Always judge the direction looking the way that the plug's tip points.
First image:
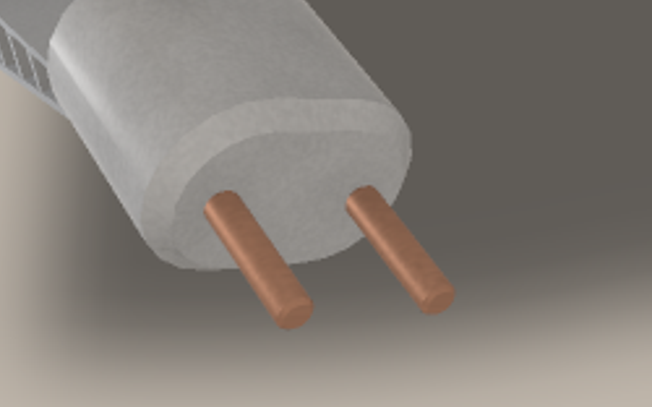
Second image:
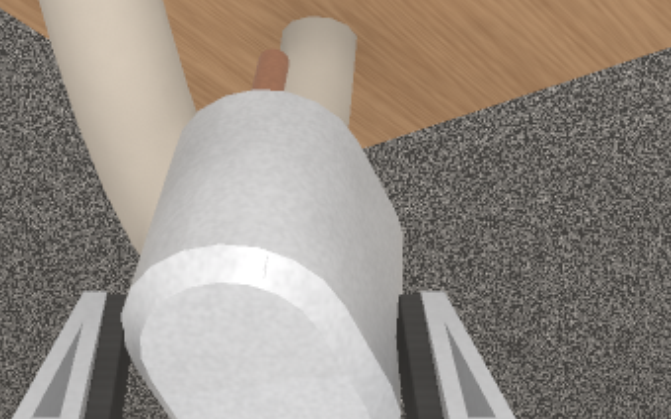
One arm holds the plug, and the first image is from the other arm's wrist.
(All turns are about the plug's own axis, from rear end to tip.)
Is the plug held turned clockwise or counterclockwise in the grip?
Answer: Counterclockwise

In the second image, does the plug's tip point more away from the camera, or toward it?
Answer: Away
